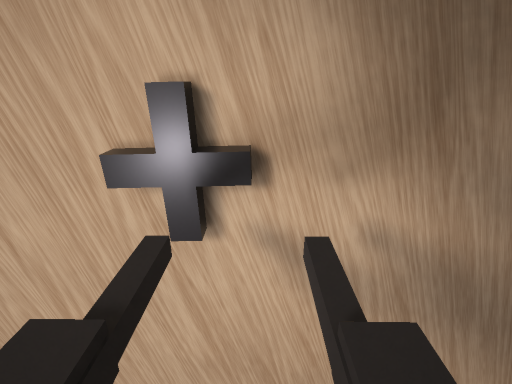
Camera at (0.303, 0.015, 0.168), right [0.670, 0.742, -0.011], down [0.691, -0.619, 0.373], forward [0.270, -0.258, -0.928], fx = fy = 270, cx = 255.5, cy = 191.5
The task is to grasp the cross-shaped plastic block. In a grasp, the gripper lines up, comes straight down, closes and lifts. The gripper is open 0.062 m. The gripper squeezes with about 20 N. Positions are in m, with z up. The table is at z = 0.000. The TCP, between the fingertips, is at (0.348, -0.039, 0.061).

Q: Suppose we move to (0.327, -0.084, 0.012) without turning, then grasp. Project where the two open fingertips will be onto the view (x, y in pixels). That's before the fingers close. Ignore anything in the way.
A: (124, 222) and (218, 222)

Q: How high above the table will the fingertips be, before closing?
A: 0.012 m

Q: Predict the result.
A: It's held firmly, and lifts cleanly.

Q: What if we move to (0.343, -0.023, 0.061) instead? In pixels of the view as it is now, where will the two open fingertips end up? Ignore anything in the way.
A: (186, 217) and (324, 217)

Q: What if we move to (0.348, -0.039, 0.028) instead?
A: (188, 214) and (295, 214)

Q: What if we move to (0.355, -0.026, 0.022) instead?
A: (213, 203) and (317, 203)

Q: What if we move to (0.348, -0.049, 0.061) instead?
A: (157, 257) and (287, 257)
